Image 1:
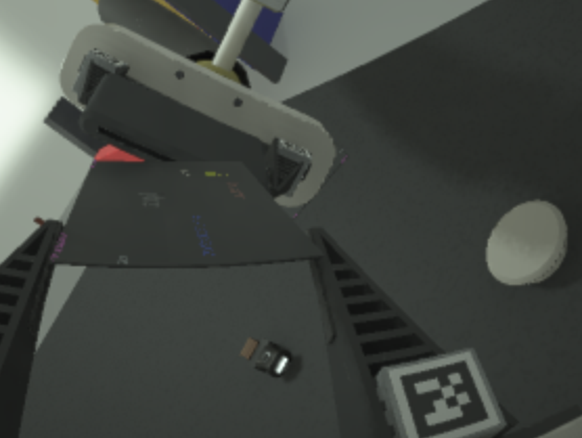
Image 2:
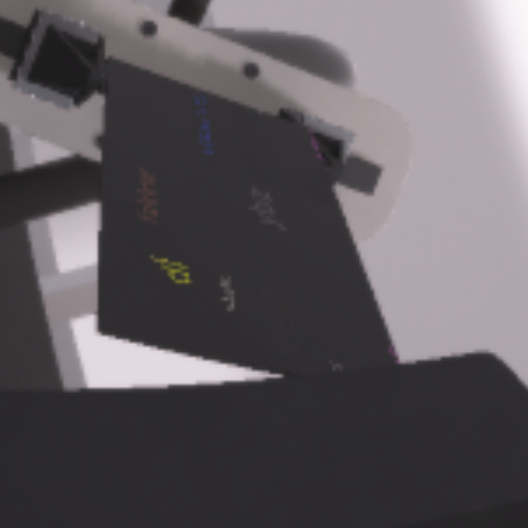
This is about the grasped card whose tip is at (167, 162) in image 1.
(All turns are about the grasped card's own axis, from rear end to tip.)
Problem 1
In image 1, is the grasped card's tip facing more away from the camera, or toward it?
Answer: away
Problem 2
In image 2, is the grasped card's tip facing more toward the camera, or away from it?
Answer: toward
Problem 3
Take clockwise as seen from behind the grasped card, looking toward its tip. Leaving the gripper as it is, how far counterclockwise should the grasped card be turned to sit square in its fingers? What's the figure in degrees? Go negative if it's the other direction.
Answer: -1
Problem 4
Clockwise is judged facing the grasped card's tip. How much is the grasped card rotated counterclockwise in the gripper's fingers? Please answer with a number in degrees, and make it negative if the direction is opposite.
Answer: -1
